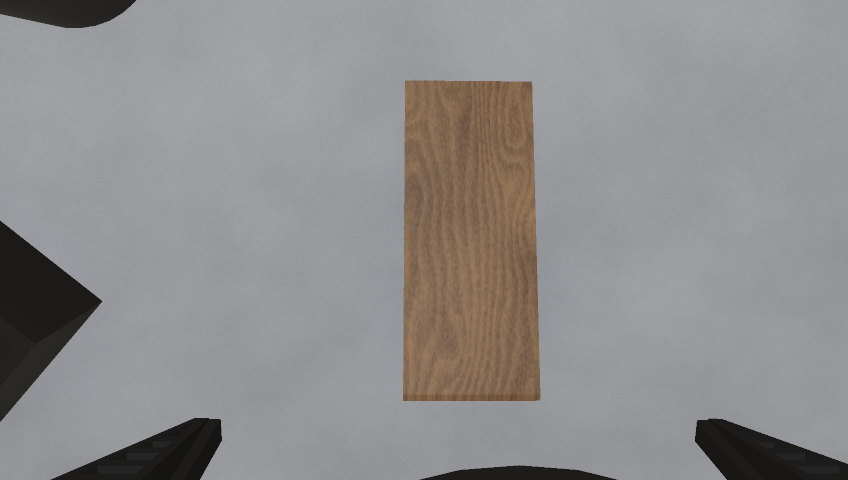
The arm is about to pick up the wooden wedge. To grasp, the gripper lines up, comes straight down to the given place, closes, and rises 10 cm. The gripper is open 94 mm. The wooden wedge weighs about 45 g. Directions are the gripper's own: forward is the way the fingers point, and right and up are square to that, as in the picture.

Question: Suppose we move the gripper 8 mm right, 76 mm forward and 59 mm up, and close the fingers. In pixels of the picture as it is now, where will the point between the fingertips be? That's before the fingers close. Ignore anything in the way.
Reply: (472, 119)

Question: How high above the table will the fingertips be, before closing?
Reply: 17 mm

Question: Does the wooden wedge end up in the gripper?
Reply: No.
